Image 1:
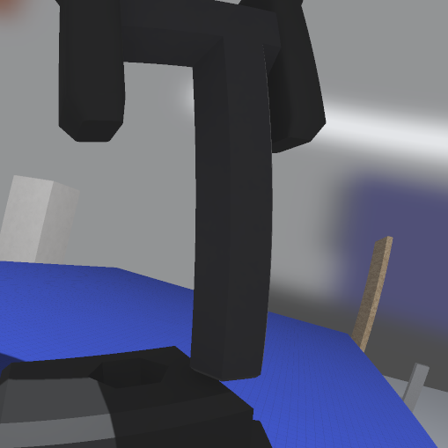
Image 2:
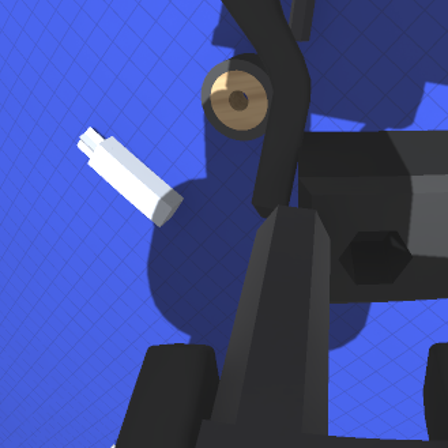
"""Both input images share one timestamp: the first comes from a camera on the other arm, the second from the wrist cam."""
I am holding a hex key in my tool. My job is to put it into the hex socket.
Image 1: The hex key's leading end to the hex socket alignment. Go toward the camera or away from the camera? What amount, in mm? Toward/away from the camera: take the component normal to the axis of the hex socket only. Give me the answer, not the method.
away, 0.3 mm

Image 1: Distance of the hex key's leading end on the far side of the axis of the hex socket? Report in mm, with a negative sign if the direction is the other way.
-0.3

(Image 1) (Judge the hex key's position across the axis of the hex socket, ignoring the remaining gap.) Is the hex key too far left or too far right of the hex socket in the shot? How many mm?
Right, 11.3 mm

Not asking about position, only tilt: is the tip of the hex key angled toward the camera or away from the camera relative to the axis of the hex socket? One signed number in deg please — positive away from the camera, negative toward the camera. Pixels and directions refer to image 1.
1.0

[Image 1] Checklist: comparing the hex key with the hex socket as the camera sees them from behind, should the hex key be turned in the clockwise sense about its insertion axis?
No

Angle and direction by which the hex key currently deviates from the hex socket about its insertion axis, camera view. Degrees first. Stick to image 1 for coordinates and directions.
6.7° clockwise

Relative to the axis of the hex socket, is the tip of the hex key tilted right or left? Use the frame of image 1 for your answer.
left

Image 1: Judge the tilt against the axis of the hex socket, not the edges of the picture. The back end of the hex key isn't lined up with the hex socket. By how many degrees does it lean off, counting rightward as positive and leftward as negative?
+3.4°
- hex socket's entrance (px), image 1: [129, 371]
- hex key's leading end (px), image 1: [227, 367]
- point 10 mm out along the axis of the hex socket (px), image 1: [125, 287]
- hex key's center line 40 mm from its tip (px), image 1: [226, 20]
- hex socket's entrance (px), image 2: [375, 258]
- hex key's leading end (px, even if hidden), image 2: [293, 232]
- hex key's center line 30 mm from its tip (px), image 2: [271, 410]
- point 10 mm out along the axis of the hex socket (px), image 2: [385, 306]
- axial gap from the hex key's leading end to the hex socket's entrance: 0.3 mm
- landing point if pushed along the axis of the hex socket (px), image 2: [293, 231]
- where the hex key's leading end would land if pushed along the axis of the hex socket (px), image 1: [227, 370]

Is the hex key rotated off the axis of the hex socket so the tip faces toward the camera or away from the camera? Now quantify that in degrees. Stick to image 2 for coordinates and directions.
away, 2.4 deg

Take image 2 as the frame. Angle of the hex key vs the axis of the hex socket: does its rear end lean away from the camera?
no
